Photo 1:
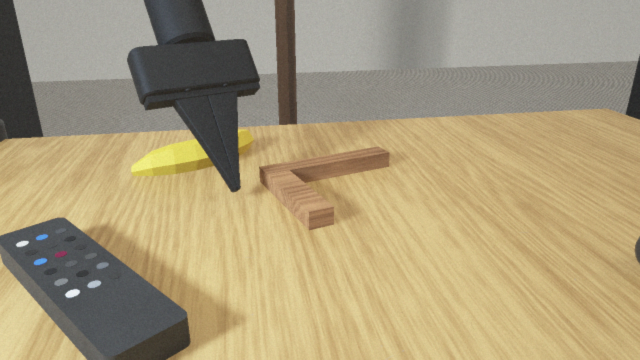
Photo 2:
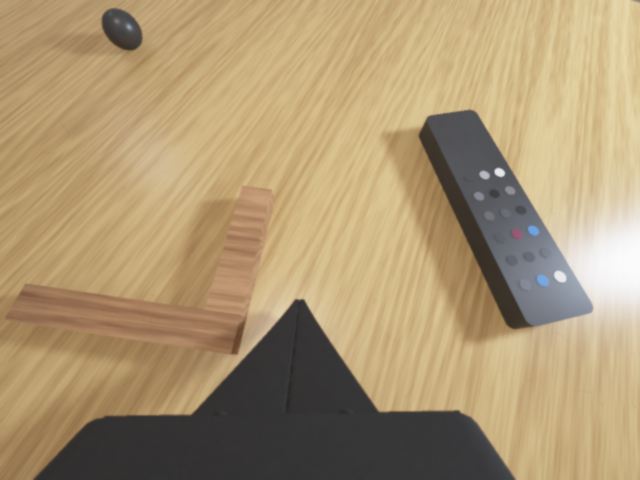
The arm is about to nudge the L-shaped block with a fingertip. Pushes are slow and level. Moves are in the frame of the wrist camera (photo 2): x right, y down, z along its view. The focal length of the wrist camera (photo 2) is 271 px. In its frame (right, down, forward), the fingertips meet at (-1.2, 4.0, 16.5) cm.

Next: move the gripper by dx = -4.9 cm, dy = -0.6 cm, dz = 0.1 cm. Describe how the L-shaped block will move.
It slides along with almost no turn.

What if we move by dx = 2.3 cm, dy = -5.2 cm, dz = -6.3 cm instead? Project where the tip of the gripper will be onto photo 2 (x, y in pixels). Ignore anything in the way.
(347, 208)
